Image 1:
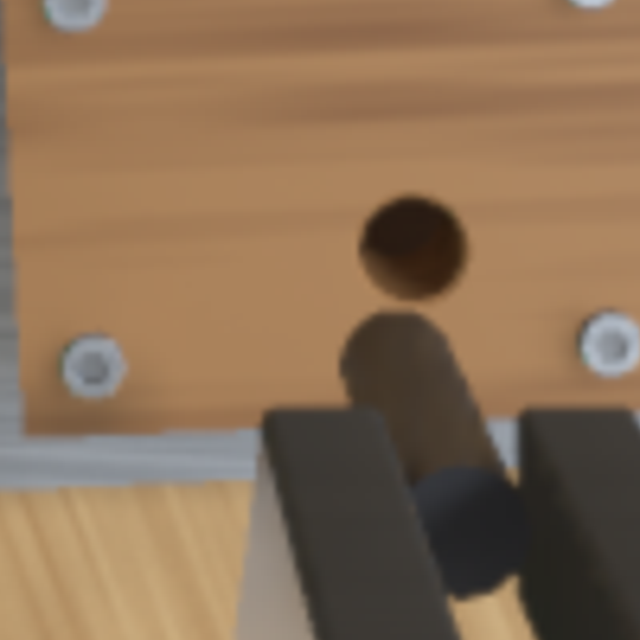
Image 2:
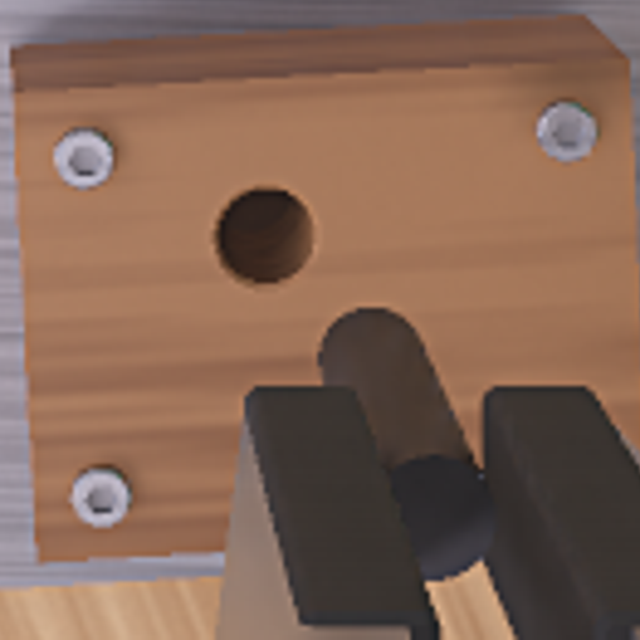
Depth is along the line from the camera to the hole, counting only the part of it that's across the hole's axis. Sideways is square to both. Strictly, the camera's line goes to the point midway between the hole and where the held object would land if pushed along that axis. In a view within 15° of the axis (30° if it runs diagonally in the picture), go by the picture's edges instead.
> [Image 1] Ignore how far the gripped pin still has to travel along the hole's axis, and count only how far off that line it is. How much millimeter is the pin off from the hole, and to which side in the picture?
4 mm to the left
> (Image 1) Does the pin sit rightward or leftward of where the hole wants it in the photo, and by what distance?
Leftward, 4 mm
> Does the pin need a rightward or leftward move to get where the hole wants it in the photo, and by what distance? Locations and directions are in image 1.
Rightward, 4 mm
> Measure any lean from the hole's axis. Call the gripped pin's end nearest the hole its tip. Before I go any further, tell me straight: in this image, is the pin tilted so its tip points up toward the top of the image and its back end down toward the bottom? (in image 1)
Yes
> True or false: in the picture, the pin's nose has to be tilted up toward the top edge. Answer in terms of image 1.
False
